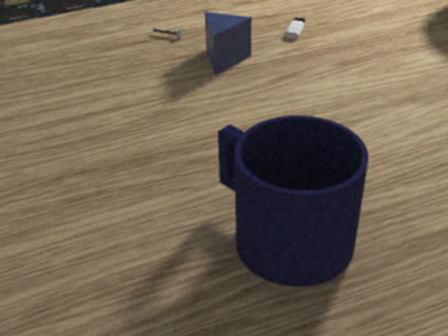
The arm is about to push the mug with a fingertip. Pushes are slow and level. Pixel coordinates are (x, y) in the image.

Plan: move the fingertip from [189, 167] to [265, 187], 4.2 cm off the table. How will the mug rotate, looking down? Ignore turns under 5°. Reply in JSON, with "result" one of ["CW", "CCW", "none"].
{"result": "none"}

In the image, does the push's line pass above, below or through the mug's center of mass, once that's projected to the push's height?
Through it

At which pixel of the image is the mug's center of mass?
[290, 203]
